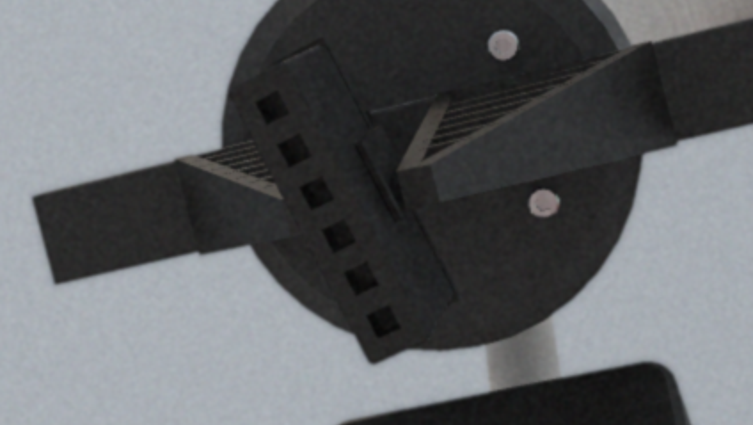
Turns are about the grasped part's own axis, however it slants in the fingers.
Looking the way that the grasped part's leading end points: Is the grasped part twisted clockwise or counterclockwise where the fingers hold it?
Clockwise

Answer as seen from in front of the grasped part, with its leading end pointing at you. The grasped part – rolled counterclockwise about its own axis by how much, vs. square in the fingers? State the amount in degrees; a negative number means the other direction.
13

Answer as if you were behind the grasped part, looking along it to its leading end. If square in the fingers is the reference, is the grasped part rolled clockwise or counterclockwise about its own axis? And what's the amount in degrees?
Clockwise, 13°

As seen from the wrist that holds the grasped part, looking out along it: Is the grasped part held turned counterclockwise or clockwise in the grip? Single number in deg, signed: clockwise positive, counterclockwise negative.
13
